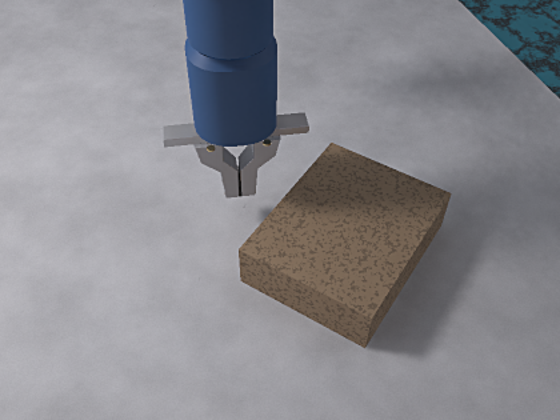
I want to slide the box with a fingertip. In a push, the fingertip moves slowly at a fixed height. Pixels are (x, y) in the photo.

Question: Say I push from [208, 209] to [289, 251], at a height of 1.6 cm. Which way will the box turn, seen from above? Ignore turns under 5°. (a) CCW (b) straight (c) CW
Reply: a
